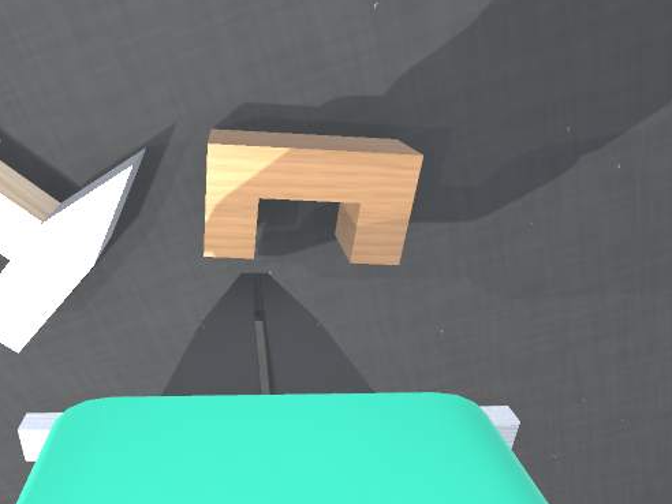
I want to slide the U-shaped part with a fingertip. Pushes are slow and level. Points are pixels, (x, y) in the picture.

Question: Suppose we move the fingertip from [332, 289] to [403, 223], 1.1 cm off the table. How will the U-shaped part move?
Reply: It slides, and turns counterclockwise by about 15° (seen from above).
